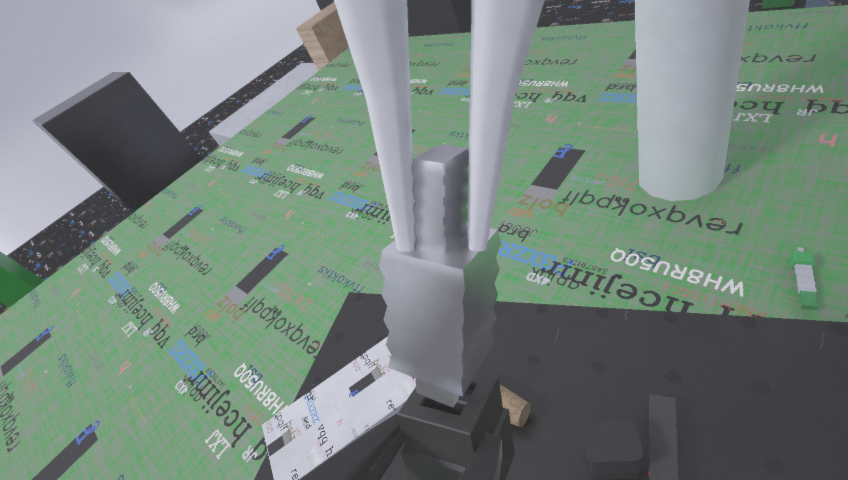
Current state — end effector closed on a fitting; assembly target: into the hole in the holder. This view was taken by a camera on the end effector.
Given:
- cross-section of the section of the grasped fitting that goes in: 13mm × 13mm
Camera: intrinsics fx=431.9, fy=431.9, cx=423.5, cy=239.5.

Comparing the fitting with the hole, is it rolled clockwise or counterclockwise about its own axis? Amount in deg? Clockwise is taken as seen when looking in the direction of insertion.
clockwise, 1 deg

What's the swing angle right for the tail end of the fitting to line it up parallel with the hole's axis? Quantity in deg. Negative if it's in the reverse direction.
-8

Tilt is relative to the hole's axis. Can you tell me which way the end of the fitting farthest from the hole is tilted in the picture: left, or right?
Right

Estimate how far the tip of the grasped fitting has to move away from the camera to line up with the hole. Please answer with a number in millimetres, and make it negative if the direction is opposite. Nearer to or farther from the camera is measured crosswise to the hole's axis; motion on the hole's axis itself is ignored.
2

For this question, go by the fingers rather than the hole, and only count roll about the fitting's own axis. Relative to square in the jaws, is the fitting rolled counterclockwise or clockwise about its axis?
clockwise

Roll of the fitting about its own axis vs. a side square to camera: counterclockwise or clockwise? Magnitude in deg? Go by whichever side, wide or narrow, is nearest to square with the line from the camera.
clockwise, 26 deg

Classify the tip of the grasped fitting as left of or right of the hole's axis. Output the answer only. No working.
left

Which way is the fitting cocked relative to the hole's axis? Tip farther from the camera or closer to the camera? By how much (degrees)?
farther, 5 deg

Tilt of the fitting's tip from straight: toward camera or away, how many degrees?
Away, 5°

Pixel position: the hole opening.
[448, 393]

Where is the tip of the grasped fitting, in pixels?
[443, 386]

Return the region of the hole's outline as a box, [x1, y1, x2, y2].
[423, 376, 473, 413]

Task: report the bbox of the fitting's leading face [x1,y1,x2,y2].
[419, 368, 467, 407]

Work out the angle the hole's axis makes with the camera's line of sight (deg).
47 deg

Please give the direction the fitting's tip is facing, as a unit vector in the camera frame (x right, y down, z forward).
[0.03, 0.89, 0.46]

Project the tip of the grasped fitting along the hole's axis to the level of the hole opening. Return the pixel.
[445, 398]

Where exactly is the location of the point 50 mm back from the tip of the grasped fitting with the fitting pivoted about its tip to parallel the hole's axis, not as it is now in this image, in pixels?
[414, 248]

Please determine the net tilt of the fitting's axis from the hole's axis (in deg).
10 deg
